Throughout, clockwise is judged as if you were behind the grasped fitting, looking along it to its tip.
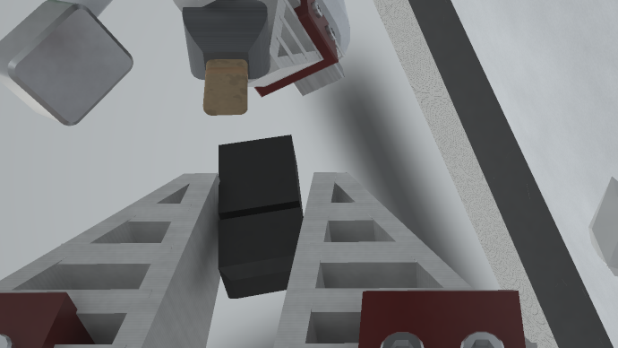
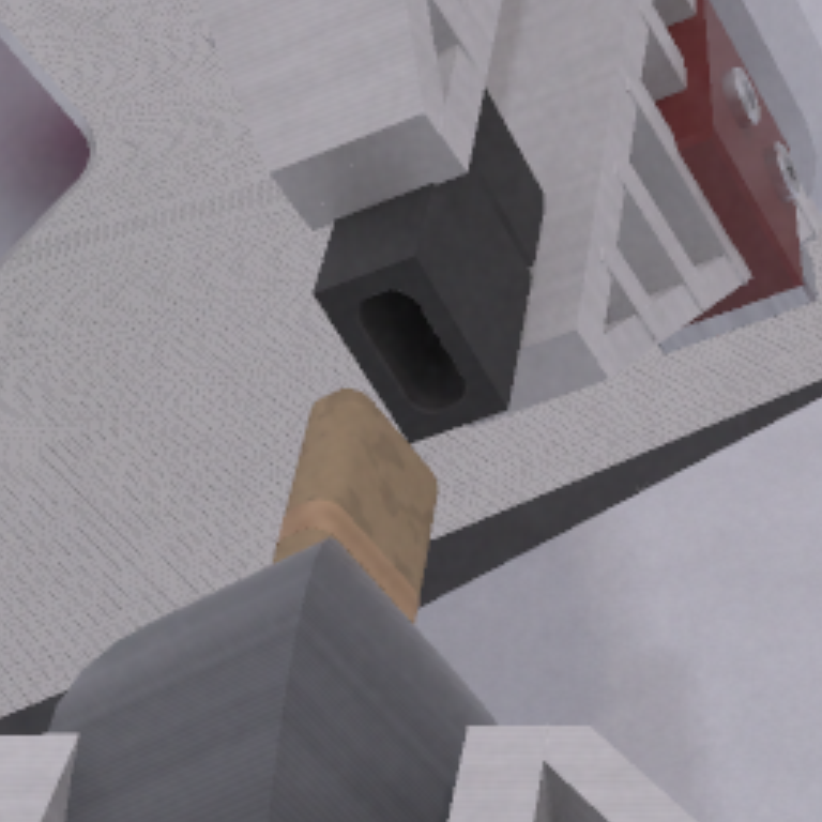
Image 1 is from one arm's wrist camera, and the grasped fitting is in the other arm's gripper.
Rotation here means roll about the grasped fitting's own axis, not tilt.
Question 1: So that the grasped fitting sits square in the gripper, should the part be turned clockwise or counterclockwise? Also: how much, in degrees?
28 degrees clockwise
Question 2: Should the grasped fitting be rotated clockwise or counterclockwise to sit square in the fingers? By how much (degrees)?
28 degrees clockwise
